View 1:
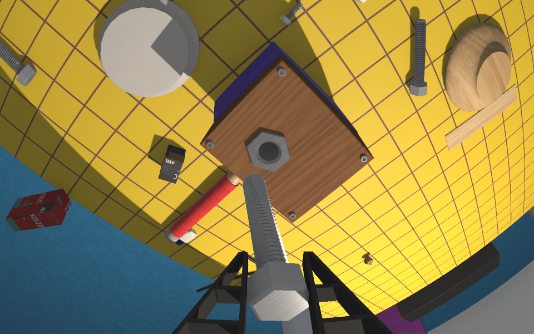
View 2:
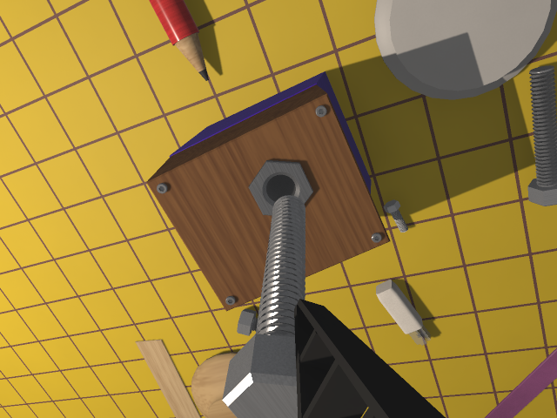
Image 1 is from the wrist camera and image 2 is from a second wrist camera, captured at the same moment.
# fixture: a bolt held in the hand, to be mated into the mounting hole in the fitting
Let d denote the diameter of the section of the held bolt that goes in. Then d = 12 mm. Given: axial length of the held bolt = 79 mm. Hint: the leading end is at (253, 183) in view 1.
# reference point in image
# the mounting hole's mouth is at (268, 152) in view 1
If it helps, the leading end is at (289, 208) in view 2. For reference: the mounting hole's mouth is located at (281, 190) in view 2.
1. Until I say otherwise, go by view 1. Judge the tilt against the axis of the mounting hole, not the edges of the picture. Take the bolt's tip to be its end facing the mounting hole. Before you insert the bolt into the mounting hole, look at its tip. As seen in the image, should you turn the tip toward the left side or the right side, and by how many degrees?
The right side, 11 degrees

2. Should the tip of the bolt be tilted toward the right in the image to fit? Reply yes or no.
yes

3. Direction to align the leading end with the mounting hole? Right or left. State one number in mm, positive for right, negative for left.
+6.3

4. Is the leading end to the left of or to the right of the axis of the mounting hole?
left
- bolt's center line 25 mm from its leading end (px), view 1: (259, 210)
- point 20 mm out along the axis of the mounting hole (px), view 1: (267, 166)
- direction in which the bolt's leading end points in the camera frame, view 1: [-0.15, -0.45, 0.88]
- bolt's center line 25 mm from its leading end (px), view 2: (286, 250)
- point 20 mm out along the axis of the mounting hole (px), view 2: (282, 205)
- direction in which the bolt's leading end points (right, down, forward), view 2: [0.06, -0.51, 0.86]
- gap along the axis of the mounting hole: 39.9 mm
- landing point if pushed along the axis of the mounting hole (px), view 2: (286, 177)
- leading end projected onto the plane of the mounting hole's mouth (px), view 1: (258, 152)
